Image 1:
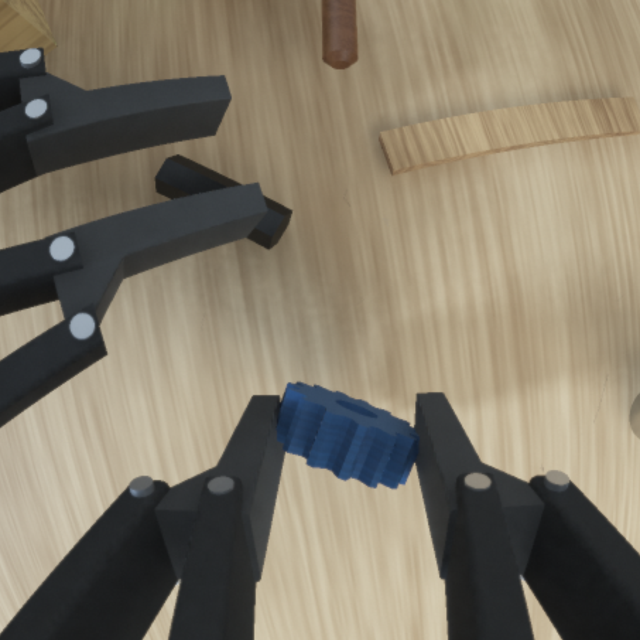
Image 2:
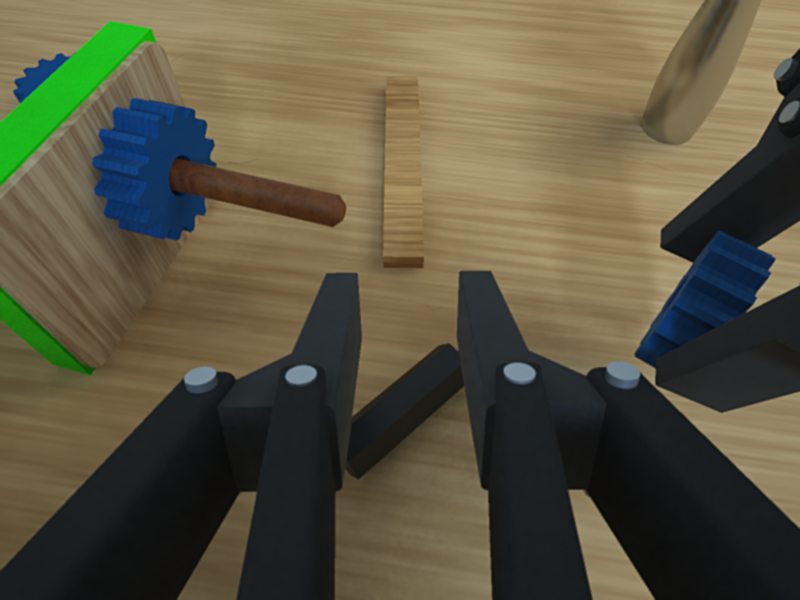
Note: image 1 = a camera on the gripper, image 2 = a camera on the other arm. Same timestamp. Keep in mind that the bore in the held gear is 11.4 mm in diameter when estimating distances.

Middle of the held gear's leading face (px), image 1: (356, 408)
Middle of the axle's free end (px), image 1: (340, 65)
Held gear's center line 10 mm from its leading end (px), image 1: (342, 445)
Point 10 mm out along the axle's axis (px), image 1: (341, 99)
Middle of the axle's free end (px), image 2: (343, 212)
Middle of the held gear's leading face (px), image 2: (674, 295)
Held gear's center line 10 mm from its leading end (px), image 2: (714, 316)
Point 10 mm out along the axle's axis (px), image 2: (379, 221)
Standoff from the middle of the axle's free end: 85.6 mm
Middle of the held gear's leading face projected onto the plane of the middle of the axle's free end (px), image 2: (347, 220)
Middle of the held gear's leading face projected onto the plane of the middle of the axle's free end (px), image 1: (349, 74)
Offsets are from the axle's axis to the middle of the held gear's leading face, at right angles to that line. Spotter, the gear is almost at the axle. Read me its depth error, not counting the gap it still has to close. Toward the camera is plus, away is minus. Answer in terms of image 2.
-5.6 mm
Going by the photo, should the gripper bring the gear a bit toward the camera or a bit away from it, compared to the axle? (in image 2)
A bit toward the camera, 5.6 mm.
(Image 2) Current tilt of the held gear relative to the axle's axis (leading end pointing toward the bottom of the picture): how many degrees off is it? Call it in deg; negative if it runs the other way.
-16
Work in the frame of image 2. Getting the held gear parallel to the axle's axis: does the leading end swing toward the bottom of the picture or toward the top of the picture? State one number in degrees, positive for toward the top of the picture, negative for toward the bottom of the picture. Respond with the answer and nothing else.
-16
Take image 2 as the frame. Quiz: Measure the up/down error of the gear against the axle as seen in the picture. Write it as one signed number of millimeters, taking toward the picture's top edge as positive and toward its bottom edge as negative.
-1.7 mm
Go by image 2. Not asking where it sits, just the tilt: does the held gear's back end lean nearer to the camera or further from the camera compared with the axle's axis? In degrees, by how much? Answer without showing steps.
15° nearer
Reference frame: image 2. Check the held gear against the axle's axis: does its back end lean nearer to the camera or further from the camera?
Nearer
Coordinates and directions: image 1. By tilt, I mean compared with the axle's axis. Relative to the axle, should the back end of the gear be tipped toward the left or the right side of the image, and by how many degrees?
Toward the right side, 22 degrees
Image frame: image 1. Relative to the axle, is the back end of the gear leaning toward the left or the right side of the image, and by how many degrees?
Toward the left side, 22 degrees
